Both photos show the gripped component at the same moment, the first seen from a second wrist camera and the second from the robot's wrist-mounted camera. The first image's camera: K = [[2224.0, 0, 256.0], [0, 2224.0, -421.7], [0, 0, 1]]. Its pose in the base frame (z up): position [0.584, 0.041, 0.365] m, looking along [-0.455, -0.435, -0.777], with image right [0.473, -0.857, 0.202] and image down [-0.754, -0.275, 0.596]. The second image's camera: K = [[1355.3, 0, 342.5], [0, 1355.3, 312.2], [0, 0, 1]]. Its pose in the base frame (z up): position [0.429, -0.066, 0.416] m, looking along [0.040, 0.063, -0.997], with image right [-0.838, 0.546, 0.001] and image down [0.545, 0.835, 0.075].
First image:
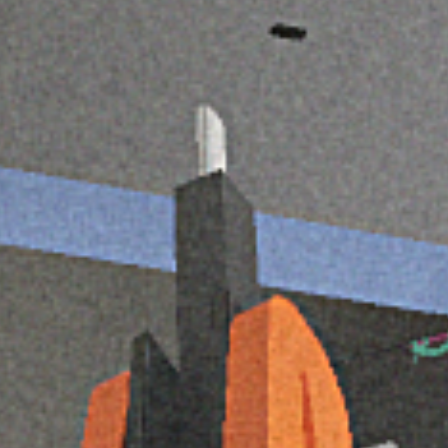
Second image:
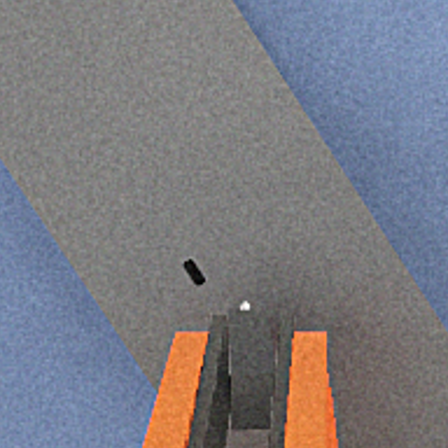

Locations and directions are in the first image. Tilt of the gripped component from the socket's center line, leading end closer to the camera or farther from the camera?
farther

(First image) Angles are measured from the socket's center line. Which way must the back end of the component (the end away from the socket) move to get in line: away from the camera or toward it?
Away from the camera

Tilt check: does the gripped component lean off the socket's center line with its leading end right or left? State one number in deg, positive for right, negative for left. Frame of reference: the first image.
+7.7

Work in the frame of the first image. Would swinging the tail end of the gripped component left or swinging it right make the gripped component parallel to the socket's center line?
right

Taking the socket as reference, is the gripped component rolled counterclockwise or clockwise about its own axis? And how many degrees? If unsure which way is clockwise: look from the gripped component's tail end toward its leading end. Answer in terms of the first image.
clockwise, 33.2°

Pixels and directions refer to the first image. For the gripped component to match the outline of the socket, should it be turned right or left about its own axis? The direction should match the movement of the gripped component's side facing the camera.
left

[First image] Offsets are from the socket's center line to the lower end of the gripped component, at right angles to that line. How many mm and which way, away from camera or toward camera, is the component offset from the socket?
2.5 mm toward the camera.
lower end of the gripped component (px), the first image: (210, 115)
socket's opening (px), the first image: (288, 32)
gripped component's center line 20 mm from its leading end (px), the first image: (218, 285)
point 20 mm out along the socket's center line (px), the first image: (334, 197)
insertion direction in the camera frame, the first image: [-0.20, -0.60, 0.78]
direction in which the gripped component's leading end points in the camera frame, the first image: [-0.05, -0.53, 0.84]
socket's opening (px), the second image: (194, 272)
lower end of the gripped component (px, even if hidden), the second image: (245, 314)
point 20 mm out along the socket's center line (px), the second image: (177, 279)
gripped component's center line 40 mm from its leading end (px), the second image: (253, 397)
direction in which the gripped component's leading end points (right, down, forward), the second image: [-0.09, -0.22, 0.97]
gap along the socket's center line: 9.2 mm
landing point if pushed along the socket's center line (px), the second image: (250, 309)
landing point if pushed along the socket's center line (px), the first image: (192, 41)

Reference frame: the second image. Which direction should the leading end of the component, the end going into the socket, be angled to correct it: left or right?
right

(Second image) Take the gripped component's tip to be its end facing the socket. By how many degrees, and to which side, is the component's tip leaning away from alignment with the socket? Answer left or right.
5.2 degrees, left
